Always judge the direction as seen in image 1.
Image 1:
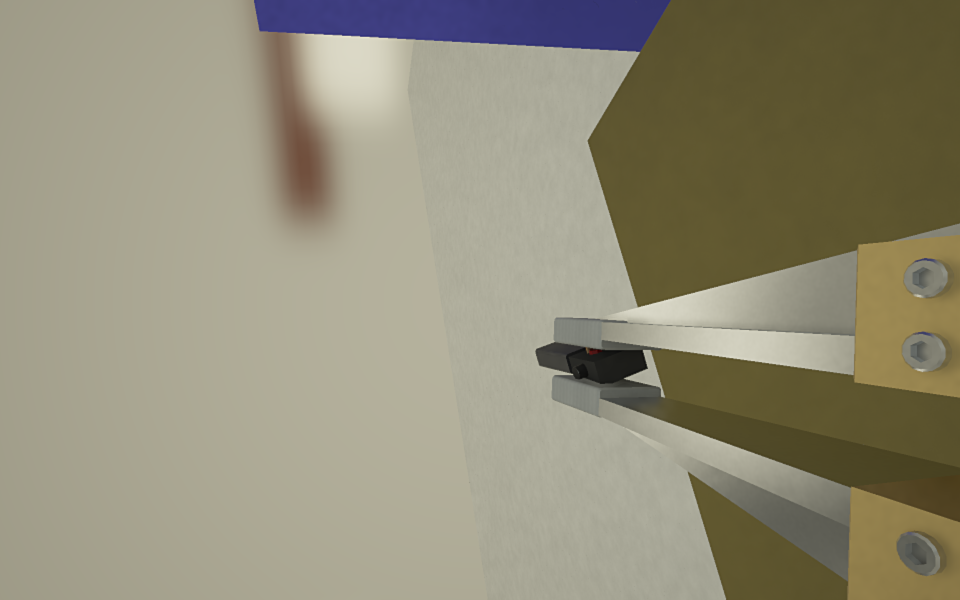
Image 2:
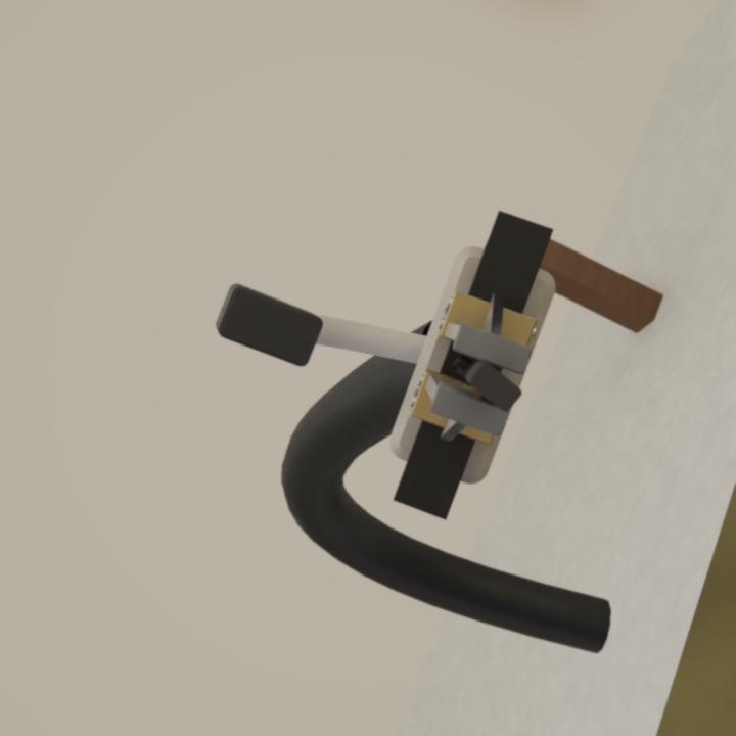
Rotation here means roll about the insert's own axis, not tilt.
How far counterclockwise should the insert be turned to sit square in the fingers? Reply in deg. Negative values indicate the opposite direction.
-20
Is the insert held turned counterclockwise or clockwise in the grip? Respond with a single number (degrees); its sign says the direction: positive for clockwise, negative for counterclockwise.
-20
